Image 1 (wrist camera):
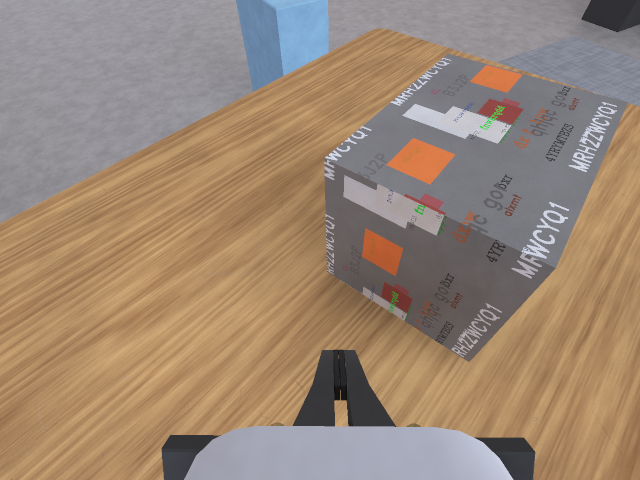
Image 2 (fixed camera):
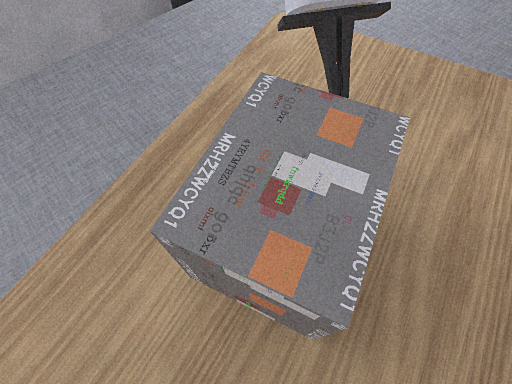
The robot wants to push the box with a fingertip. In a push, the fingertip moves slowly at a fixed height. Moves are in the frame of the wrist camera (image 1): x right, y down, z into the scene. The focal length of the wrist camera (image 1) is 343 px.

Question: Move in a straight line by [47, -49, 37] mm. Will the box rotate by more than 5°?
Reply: No

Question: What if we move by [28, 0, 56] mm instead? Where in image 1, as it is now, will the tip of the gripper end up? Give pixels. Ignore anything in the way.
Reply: [378, 325]

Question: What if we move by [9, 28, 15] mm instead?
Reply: [355, 401]

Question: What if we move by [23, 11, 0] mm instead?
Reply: [388, 379]

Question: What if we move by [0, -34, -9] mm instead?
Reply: [339, 285]
